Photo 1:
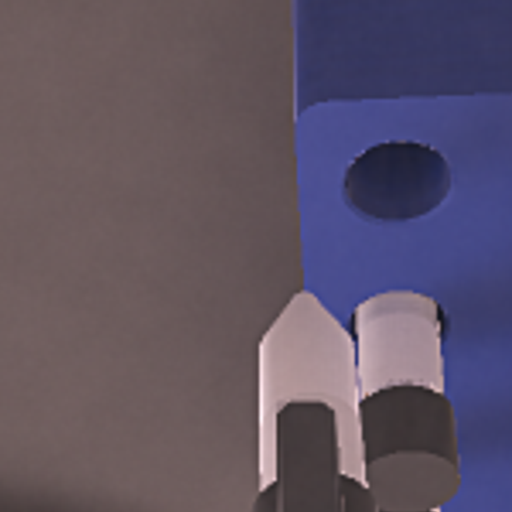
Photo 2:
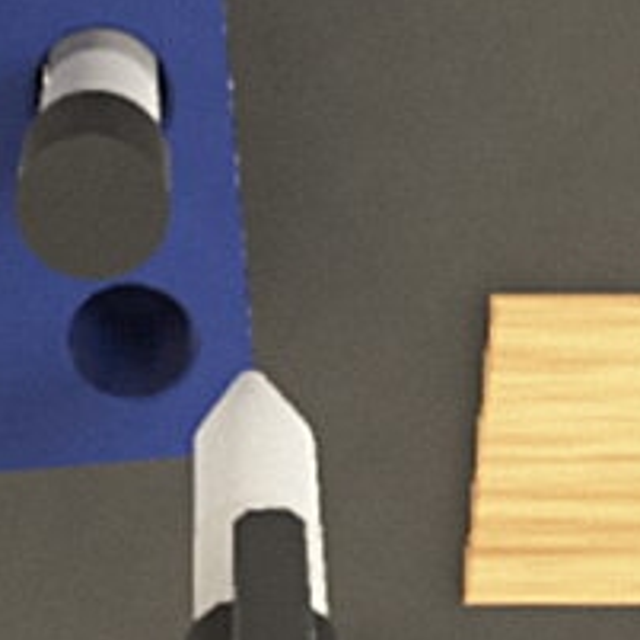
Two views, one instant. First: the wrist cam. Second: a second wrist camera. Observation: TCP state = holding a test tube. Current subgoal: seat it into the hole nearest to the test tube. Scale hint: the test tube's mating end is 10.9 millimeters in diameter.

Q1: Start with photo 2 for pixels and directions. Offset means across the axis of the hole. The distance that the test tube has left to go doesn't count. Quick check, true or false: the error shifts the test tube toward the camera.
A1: True
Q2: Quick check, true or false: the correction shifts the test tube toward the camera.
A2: False
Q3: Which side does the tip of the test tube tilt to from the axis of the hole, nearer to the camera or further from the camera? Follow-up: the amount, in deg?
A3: 9.5° nearer
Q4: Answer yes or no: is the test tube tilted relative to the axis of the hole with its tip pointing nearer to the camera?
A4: yes
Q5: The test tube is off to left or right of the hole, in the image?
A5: Right
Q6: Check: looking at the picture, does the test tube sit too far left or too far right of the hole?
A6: Too far right
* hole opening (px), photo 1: x=398, y=185
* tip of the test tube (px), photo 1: x=303, y=301
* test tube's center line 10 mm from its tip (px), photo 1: x=306, y=355
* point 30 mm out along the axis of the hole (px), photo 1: x=412, y=372
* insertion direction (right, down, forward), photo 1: [-0.01, -0.80, 0.60]
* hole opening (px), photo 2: x=130, y=344
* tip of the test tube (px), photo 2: x=250, y=382
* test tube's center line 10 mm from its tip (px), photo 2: x=253, y=450
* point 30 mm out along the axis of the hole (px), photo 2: x=125, y=497
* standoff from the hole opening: 15.8 mm
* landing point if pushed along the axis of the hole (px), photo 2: x=245, y=308
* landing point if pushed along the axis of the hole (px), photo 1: x=301, y=207
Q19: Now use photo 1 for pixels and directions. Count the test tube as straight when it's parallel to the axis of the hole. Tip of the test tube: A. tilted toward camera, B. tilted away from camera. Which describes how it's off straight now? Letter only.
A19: B
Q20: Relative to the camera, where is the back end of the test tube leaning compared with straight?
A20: Toward the camera
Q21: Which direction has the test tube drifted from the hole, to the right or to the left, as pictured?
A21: It has drifted to the left.
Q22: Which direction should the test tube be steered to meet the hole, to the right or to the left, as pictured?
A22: It should be steered to the right.
